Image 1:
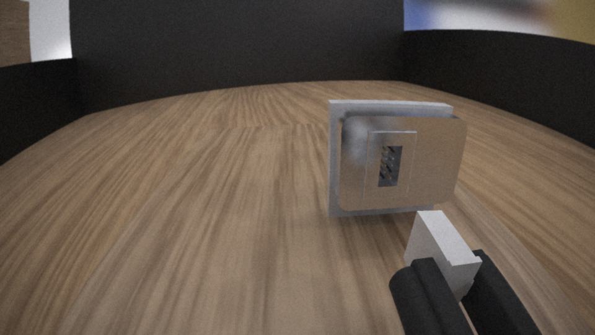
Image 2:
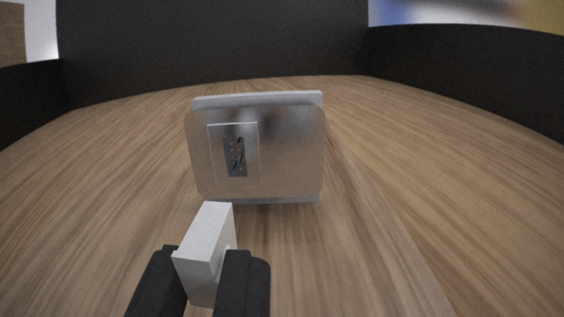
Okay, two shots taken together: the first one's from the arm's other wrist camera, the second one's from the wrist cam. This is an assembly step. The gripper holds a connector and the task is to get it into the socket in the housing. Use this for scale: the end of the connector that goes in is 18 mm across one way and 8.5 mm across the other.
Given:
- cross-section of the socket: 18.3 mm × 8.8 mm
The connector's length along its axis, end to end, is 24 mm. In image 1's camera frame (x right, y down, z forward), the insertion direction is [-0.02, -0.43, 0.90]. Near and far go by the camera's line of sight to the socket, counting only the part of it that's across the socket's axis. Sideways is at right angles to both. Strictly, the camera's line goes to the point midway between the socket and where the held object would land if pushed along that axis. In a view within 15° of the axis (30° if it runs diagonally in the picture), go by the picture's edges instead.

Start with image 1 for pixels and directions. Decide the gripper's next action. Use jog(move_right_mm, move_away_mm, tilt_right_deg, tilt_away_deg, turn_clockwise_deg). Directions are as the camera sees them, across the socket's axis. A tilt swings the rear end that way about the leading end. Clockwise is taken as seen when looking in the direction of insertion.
jog(4.4, -5.4, 1, 4, -3)
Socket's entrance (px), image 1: [390, 167]
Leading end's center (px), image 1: [421, 234]
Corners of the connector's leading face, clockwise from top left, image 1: [416, 210], [441, 209], [425, 255], [403, 256]
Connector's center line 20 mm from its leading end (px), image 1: [446, 280]
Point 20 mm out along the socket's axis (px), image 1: [408, 191]
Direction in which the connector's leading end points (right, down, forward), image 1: [0.04, -0.40, 0.92]
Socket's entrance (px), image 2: [235, 157]
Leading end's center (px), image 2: [221, 225]
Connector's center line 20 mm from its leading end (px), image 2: [203, 273]
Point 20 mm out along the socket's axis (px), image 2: [226, 182]
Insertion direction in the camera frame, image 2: [-0.02, -0.43, 0.90]
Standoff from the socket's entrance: 0.0350 m
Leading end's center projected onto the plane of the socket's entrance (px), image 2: [237, 172]
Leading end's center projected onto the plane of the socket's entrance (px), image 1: [388, 182]
